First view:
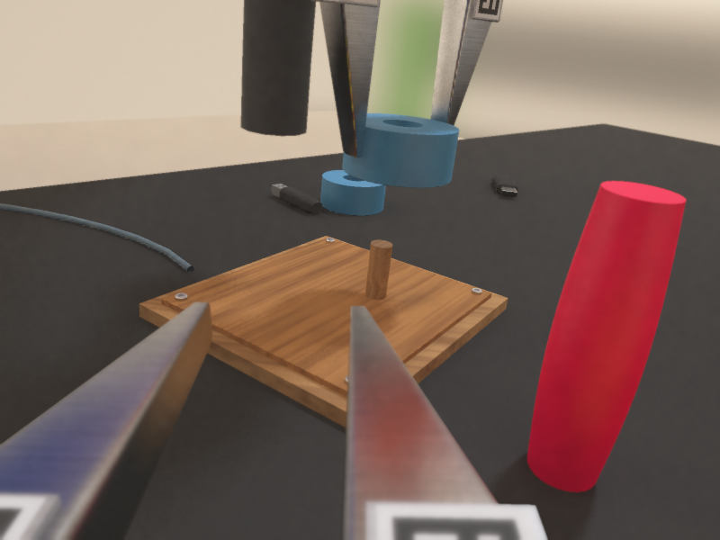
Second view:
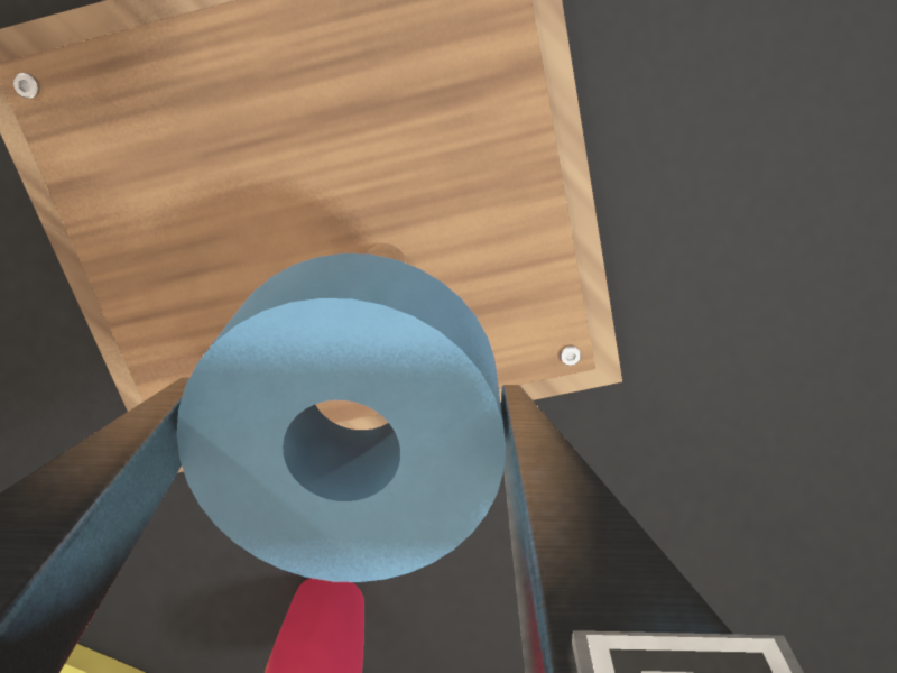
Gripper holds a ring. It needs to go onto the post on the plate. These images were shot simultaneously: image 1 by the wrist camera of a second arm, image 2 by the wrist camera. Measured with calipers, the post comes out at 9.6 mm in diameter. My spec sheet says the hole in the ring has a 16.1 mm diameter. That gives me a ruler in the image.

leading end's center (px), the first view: [396, 172]
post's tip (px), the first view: [381, 243]
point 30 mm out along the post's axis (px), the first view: [390, 175]
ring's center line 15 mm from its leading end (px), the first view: [401, 135]
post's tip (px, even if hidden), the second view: [374, 300]
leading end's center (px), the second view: [359, 386]
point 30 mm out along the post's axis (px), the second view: [357, 363]
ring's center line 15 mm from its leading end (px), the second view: [346, 433]
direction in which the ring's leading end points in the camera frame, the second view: [0.01, -0.39, 0.92]
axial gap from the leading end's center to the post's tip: 32.0 mm
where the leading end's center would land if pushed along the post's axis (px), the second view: [377, 314]
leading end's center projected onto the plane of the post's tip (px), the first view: [387, 246]

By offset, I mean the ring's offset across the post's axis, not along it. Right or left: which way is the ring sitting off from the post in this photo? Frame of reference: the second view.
right

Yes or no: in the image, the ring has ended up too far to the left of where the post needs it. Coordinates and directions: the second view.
No

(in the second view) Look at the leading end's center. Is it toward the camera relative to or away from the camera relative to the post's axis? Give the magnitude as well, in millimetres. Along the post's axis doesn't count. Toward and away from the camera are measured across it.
away, 2.9 mm
